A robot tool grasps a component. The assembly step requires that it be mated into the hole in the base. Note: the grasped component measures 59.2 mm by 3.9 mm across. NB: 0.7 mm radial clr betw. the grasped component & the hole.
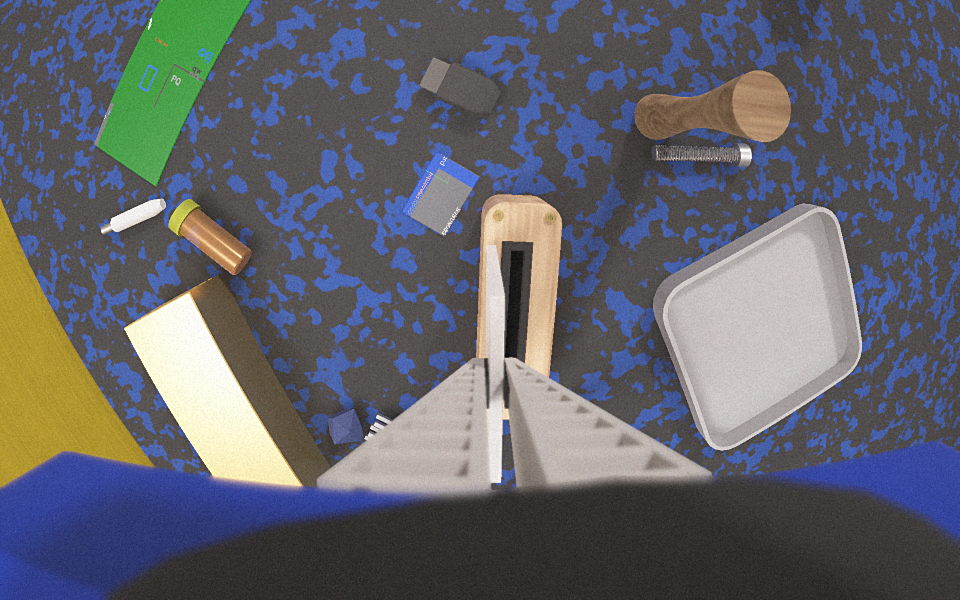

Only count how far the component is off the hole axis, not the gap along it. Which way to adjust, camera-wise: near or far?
Far.
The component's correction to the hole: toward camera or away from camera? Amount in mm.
Away from camera, 6 mm.
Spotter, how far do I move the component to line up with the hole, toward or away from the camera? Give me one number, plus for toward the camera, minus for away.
-6 mm
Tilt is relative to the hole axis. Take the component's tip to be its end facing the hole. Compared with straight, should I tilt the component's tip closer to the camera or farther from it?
Closer to the camera.
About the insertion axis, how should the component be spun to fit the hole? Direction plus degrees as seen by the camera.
CW 2°
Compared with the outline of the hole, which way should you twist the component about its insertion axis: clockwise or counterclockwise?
Twist it clockwise.
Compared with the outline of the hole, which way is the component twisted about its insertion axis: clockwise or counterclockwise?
It's twisted counterclockwise.
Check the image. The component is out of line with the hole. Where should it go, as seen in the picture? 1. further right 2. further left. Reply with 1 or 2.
1
